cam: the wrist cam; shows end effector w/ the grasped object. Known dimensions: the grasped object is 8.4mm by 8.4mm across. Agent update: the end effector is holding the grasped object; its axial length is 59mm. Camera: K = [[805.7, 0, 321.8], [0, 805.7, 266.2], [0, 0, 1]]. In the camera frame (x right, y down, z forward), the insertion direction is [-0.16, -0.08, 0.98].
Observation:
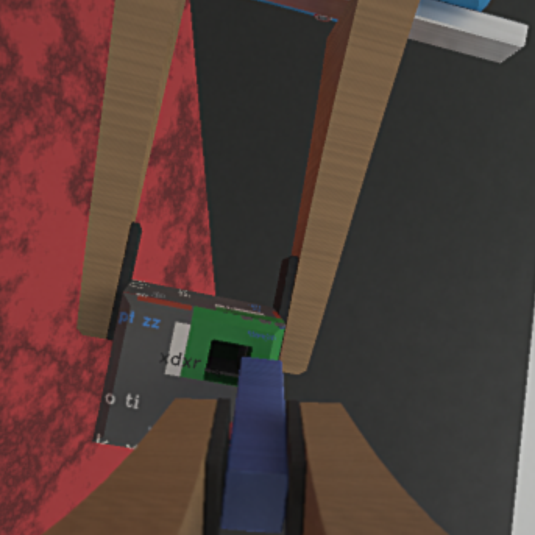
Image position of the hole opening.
(227, 363)
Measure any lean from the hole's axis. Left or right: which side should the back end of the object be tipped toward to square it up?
Right
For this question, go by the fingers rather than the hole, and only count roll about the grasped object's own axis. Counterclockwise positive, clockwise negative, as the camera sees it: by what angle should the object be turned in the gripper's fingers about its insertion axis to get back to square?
4°
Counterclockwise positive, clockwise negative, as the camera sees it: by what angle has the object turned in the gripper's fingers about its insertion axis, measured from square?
-4°
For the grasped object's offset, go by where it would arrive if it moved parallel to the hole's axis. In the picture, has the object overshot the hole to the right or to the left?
It has overshot to the right.
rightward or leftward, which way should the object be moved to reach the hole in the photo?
leftward
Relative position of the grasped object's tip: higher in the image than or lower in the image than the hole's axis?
Lower
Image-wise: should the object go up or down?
Up
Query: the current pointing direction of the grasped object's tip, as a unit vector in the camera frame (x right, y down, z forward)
[-0.06, -0.14, 0.99]
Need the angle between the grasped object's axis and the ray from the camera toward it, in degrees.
16°
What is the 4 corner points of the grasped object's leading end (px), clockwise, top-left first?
(241, 356), (282, 360), (277, 399), (237, 395)
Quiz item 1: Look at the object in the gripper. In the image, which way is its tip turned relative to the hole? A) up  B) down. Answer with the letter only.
A
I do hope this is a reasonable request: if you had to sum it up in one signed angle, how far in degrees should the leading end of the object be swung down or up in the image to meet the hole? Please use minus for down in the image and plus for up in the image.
-3°
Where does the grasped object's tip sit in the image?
(259, 378)
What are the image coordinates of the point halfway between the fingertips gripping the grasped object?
(257, 437)
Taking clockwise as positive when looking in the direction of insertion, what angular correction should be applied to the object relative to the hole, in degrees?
6°
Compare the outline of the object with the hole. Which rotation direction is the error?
Counterclockwise
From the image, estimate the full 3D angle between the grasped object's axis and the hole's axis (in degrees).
7°
